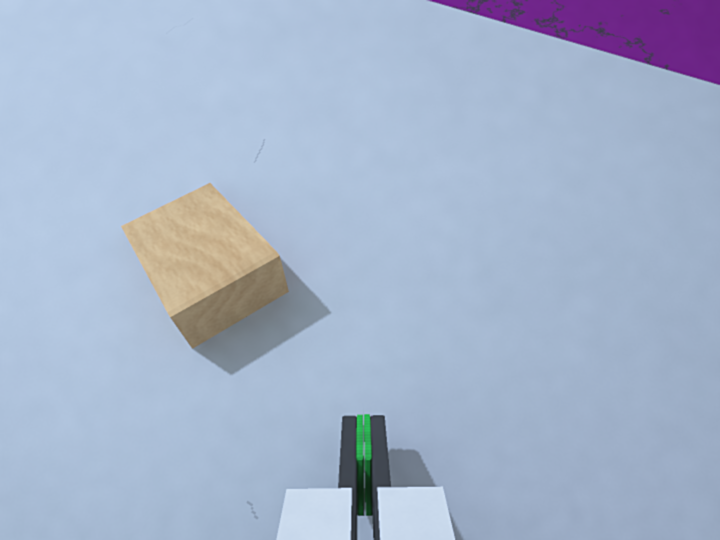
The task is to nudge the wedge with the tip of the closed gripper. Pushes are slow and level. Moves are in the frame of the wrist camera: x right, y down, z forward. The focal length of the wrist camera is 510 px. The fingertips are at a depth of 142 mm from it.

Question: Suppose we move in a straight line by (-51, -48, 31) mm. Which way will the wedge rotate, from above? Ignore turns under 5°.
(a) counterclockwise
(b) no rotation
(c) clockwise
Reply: b

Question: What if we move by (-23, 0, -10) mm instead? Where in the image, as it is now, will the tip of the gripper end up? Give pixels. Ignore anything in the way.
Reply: (274, 452)

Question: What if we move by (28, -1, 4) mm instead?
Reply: (460, 432)
